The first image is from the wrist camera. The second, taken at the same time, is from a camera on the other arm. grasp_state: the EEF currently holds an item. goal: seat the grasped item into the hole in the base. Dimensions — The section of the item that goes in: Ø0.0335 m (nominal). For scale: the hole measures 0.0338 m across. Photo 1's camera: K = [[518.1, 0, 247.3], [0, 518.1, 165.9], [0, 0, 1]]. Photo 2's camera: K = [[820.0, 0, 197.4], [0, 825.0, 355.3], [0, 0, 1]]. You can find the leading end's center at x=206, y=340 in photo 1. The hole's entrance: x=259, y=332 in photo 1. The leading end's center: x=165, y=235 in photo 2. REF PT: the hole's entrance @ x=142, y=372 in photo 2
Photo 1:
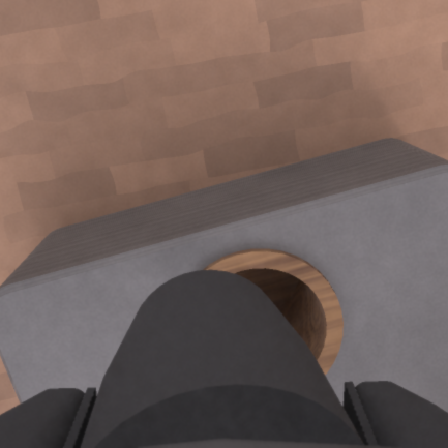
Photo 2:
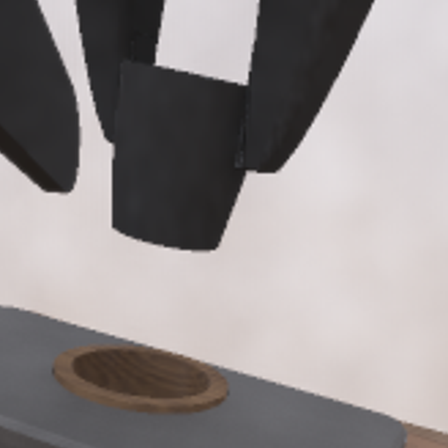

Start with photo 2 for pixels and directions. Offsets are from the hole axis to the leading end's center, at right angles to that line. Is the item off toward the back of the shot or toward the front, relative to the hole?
Toward the back
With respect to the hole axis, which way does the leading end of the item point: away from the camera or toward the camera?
away
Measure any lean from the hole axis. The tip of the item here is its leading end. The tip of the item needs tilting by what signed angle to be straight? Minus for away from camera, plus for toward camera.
+2°
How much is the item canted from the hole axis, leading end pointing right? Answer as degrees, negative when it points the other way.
-3
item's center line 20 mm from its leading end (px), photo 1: x=213, y=413
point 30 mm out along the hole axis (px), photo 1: x=273, y=413
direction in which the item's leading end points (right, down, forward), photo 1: [-0.13, -0.20, 0.97]
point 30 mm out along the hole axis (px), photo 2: x=159, y=248
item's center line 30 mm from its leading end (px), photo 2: x=189, y=113
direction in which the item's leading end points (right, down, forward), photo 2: [-0.20, 0.92, 0.33]
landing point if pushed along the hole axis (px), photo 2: x=149, y=348
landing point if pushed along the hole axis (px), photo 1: x=208, y=273
